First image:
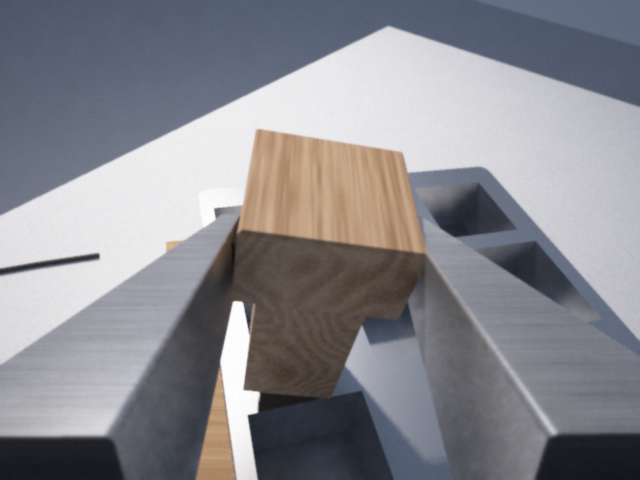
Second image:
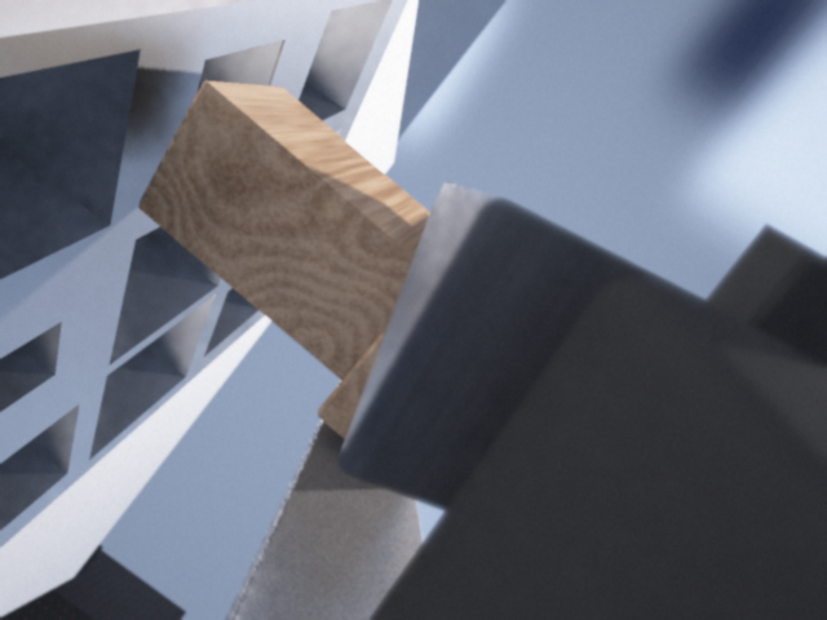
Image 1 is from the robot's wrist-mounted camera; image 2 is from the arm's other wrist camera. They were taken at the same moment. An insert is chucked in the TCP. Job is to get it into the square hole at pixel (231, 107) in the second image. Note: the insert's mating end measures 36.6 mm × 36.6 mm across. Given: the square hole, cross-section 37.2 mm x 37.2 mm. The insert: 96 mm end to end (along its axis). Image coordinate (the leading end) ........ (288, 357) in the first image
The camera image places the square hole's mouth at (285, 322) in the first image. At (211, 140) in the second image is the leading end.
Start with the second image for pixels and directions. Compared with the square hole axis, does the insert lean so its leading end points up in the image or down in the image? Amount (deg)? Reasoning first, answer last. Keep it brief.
Leading end at (211, 140)
50 mm back along its center line: (357, 265)
If it were straight, that would be at (367, 250)
The difference has a component of 17.9 px down in the image
At about 3.85 px/mm, that's 17.9 / 3.85 = 4.6 mm
Its rear end leans asin(4.6 / 50) = 5° that way, so its leading end points up in the image
So: up, 5°

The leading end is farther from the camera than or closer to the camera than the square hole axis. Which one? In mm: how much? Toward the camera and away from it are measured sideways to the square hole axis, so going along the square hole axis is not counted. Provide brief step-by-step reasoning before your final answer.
The second image: leading end at (211, 140), square hole at (231, 107)
The first image: leading end at (288, 357), square hole at (285, 322)
Let g be the gap along the axis, d the offset away from the second image's camera, and s the offset downward in the second image
s ≈ 11.0 mm
In the second image it looks 0.1 mm out along the axis: 0.9 g + 0.43 d - 0.01 s = 0.1
In the first image it looks -14.9 mm out along the axis: 0.59 g + 0.76 d - 0.26 s = -14.9
Solving: g = 12.4 mm, d = -25.5 mm
So: closer, 25.5 mm

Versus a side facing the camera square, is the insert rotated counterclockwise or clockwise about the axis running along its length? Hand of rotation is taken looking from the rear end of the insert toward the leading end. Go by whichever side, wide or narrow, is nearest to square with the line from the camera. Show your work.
Across its leading end, its midline runs from (182, 191) to (242, 85)
Square to the camera, that would run from (168, 190) to (253, 91)
So it's rolled about 24° counterclockwise
So: counterclockwise

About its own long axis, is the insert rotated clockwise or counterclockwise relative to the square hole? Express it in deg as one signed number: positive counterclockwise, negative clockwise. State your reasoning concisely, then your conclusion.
Across its leading end, its midline runs from (182, 191) to (242, 85)
Matched to the square hole, that would run from (192, 188) to (232, 86)
So it's rolled about 15° clockwise
So: -15
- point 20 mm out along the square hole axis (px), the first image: (287, 297)
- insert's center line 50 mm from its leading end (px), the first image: (307, 284)
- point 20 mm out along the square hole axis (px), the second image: (285, 144)
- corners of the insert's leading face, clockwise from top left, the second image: (203, 82), (274, 87), (217, 184), (139, 200)
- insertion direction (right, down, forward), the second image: [-0.82, -0.57, 0.03]
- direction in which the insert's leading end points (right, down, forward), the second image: [-0.76, -0.65, 0.00]
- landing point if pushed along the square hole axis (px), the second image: (172, 114)
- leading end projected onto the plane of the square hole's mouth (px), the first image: (287, 372)

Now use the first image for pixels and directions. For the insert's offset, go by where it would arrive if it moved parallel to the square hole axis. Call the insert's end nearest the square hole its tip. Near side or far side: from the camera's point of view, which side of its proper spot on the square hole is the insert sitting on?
Near side

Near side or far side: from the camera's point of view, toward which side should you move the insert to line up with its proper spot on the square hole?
Far side
